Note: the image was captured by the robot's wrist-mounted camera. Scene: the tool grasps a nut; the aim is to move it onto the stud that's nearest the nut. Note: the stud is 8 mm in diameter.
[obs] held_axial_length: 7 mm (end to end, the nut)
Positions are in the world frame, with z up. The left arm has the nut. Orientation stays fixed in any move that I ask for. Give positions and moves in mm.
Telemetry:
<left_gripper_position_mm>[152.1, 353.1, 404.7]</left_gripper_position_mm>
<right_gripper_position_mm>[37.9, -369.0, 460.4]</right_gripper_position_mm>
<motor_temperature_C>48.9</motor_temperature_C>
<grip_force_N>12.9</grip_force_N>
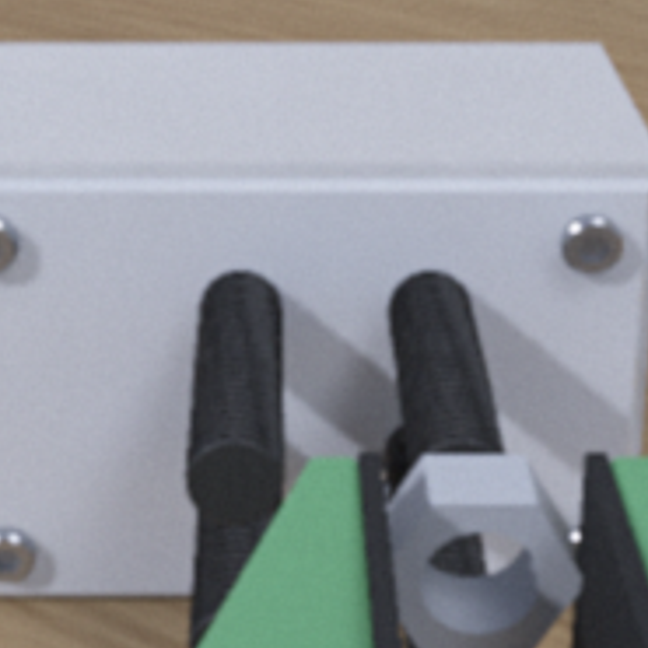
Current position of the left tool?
[152.1, 353.1, 404.7]
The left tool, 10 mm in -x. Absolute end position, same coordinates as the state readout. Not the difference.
[142.1, 353.1, 404.7]
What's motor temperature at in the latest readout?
48.9 C
